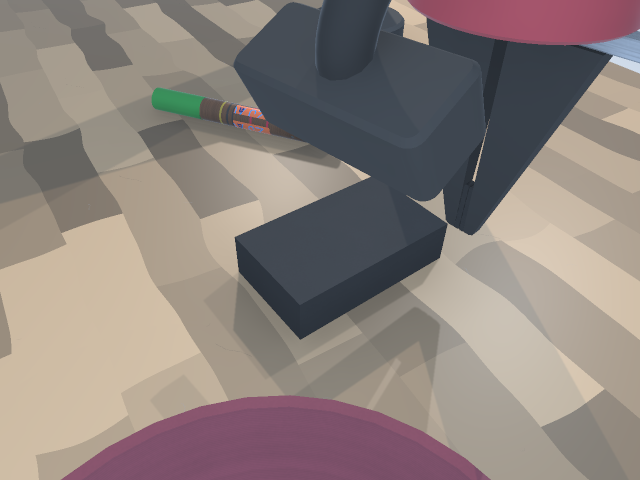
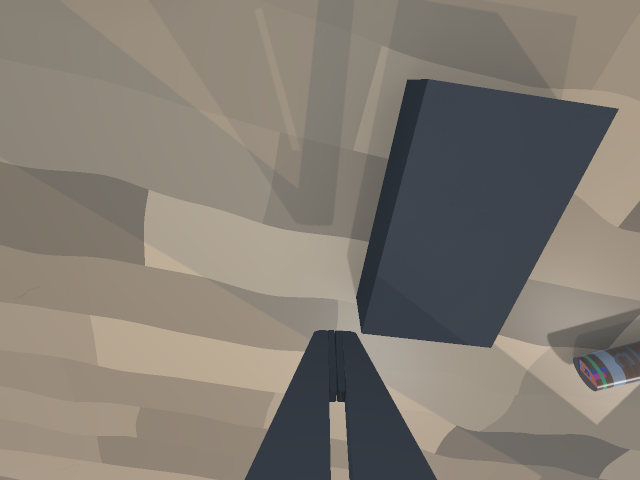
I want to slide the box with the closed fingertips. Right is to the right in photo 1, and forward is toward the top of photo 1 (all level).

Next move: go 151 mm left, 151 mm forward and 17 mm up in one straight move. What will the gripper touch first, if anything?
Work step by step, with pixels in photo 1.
Path of the gripper's tip: (461, 227) to (191, 57)
Height above the table: 32 mm to 49 mm
Nothing is in the way.
Answer: Nothing
